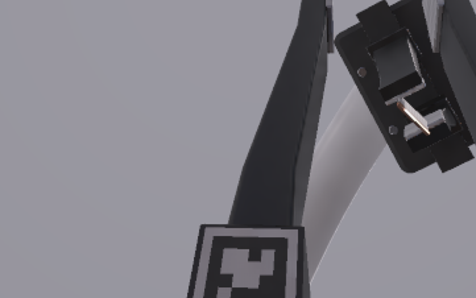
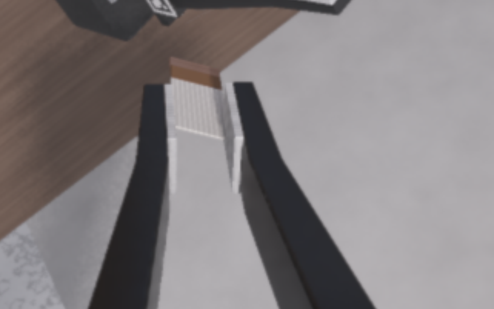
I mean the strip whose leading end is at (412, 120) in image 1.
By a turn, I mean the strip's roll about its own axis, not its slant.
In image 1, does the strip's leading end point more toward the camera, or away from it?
Toward
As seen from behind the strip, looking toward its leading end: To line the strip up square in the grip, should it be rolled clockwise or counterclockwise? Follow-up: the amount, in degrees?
Counterclockwise, 18.3°
